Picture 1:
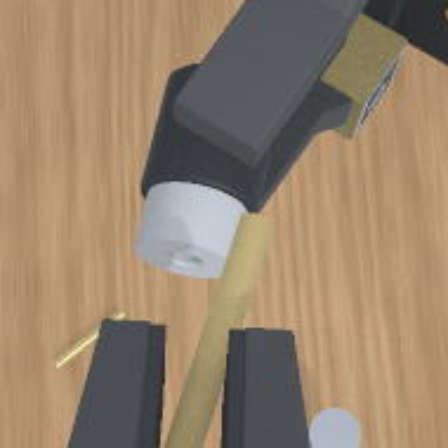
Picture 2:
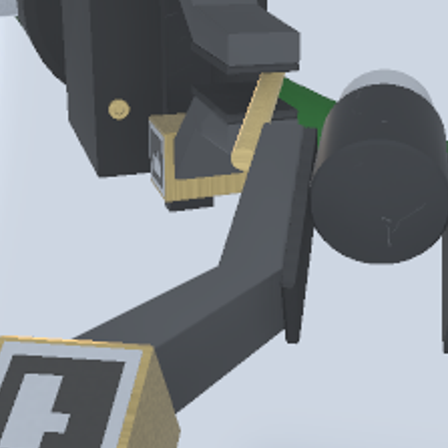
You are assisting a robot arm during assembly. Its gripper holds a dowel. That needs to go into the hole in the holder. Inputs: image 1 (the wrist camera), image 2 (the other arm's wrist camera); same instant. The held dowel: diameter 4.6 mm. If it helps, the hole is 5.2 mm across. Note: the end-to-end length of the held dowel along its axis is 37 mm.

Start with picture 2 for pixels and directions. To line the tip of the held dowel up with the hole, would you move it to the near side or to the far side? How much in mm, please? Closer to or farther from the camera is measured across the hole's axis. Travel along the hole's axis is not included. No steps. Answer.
near side, 14.5 mm
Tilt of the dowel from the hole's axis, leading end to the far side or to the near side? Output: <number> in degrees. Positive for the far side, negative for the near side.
5
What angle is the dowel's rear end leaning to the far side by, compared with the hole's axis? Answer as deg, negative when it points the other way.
-5
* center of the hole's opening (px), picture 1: (184, 259)
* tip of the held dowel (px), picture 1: (257, 220)
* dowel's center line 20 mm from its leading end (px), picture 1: (211, 361)
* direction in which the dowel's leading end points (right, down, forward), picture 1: [0.31, -0.91, 0.26]
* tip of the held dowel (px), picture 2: (244, 159)
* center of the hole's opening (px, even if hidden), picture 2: (385, 115)
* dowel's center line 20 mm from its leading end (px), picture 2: (263, 103)
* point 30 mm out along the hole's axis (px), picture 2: (389, 53)
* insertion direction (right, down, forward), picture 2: [-0.04, 0.42, -0.91]
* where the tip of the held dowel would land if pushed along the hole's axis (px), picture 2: (243, 160)
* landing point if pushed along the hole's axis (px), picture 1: (257, 218)
